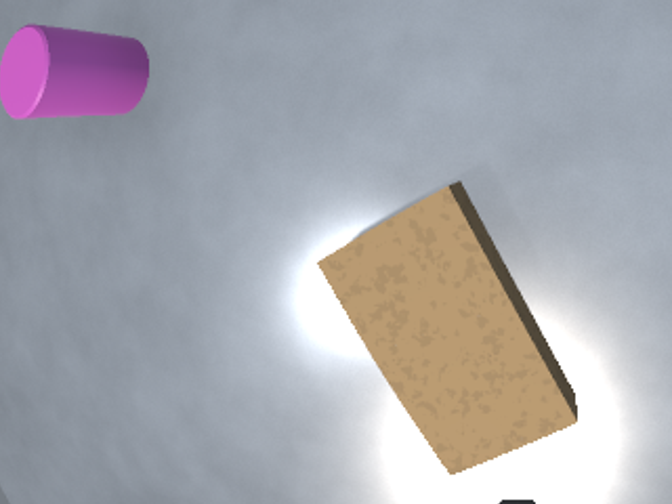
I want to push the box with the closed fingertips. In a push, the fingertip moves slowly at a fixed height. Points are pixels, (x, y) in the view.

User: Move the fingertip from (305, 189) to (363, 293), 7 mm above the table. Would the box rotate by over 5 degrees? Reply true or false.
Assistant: true
